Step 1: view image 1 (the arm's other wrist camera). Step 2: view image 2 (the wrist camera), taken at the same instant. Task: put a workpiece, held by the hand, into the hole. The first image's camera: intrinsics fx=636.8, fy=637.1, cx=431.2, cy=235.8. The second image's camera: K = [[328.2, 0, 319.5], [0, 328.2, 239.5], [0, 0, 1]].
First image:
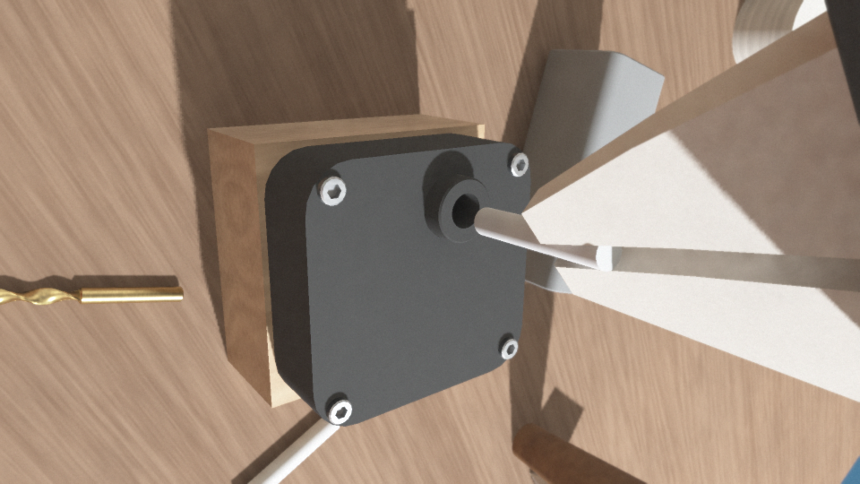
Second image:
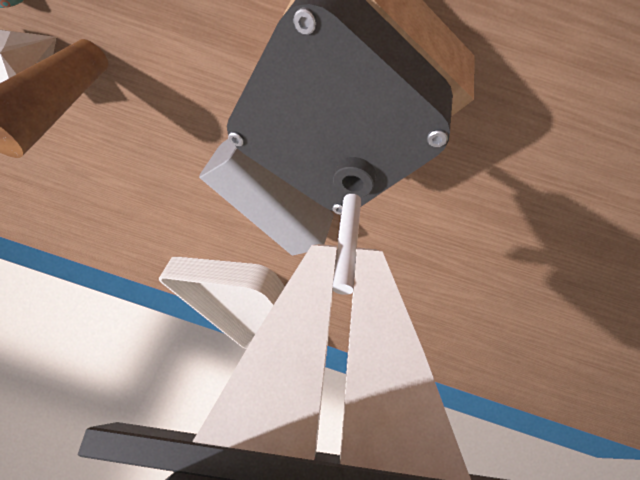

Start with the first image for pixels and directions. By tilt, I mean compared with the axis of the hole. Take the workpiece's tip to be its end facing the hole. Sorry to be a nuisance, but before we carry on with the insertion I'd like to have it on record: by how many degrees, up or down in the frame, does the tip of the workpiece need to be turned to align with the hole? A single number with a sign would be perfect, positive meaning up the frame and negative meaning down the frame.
+2°

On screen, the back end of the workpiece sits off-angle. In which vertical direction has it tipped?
Up

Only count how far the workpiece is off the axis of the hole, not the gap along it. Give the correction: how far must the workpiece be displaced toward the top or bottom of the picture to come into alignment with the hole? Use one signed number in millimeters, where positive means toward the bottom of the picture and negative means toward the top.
-0.8 mm

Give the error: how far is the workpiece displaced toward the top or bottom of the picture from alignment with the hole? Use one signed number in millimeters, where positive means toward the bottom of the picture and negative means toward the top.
+0.8 mm

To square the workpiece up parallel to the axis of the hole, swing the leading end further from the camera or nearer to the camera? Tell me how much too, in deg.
7 degrees nearer

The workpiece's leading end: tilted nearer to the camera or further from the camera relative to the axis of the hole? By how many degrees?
7 degrees further

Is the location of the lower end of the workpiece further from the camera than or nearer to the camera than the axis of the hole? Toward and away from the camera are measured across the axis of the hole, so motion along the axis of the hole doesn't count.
Nearer

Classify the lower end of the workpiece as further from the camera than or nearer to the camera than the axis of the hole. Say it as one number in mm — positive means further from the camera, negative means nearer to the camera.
-2.6
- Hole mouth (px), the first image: [466, 211]
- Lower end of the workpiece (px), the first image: [485, 221]
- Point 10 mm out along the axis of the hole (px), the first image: [497, 221]
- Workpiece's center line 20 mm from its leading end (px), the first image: [551, 238]
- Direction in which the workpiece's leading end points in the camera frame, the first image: [-0.52, -0.18, 0.84]
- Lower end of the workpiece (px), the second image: [352, 200]
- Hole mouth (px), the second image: [352, 183]
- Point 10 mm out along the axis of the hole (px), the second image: [346, 204]
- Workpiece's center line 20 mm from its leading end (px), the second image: [347, 248]
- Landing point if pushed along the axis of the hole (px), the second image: [358, 180]
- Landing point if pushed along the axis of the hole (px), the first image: [456, 211]

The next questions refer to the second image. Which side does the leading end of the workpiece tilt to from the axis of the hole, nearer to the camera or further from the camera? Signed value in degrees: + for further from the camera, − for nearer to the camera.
3

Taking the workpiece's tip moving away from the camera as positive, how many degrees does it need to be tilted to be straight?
-3°
